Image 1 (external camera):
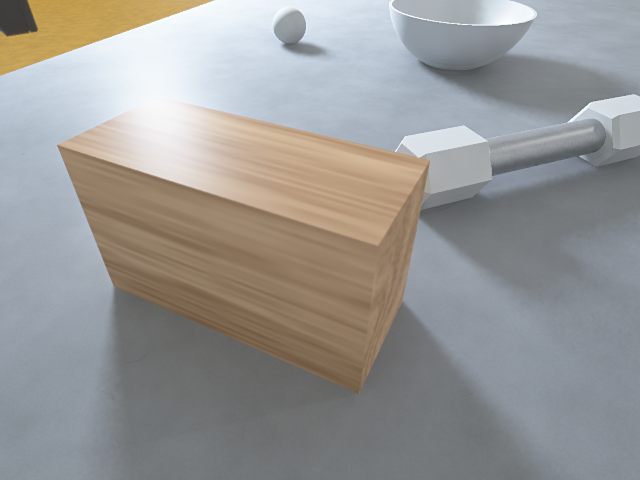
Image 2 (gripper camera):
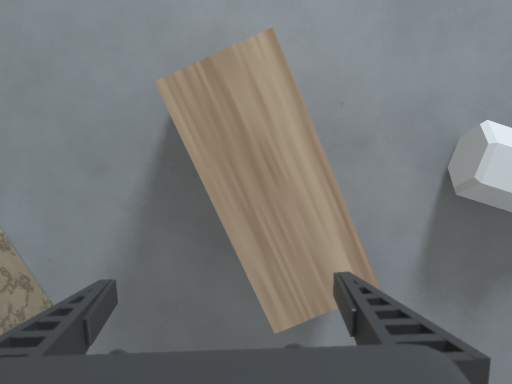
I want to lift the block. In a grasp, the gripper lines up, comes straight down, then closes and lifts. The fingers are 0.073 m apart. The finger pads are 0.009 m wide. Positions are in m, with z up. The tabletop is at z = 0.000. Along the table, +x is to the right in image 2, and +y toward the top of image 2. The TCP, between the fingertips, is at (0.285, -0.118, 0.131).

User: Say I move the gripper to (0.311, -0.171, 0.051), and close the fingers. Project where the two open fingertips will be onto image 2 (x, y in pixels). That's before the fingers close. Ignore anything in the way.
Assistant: (214, 318) and (350, 313)

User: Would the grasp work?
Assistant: No

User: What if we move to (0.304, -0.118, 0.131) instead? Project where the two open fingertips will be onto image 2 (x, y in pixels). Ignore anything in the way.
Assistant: (175, 290) and (390, 283)

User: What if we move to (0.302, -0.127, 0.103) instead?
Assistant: (182, 280) and (362, 274)
